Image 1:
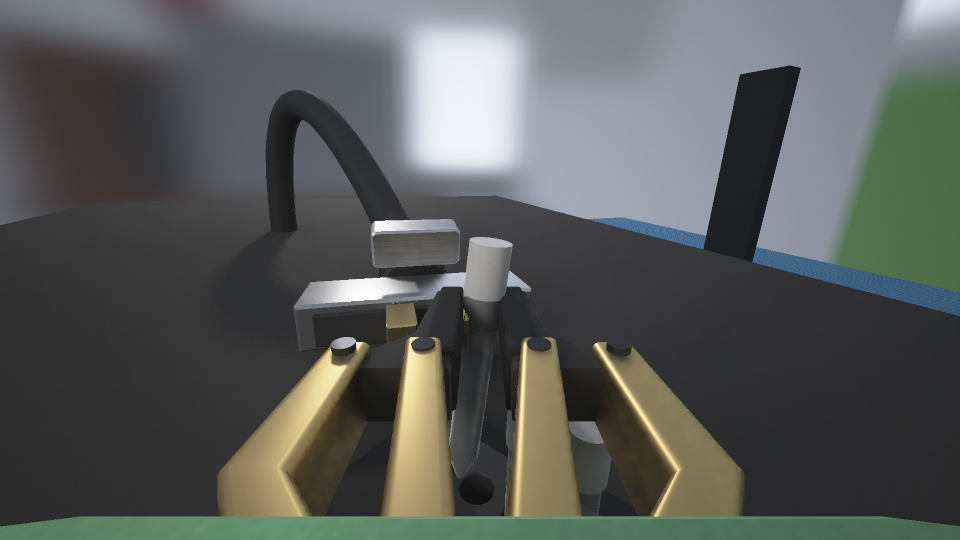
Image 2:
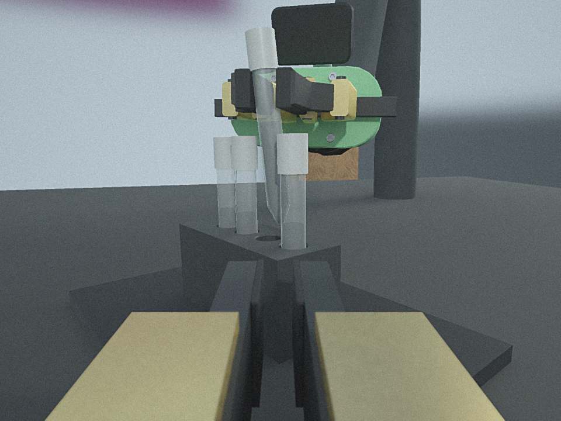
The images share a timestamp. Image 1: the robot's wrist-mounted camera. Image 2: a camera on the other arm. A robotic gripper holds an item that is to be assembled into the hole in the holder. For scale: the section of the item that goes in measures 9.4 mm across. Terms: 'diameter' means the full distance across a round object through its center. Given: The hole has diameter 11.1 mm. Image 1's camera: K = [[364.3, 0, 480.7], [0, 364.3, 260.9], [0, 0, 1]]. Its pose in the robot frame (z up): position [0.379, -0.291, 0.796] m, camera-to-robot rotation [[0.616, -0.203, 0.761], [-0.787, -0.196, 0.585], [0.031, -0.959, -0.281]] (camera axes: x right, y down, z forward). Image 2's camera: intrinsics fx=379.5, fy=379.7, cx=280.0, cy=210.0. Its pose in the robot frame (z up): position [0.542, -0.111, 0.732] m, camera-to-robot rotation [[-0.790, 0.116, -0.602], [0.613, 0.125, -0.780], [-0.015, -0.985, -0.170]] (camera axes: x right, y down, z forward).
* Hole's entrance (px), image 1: (476, 487)
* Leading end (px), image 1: (460, 475)
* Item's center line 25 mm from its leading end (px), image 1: (469, 407)
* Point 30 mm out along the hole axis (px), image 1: (479, 408)
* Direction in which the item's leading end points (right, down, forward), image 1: [-0.12, 0.96, 0.26]
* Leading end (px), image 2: (281, 225)
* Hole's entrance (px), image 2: (268, 237)
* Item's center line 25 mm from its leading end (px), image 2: (274, 164)
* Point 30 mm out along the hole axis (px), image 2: (266, 165)
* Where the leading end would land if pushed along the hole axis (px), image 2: (281, 237)
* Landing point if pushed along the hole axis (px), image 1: (459, 488)
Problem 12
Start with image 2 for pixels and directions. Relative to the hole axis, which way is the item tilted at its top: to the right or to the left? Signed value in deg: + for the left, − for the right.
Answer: 5
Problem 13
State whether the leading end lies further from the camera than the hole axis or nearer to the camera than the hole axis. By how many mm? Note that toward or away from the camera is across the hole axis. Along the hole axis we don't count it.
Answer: 0.9 mm nearer
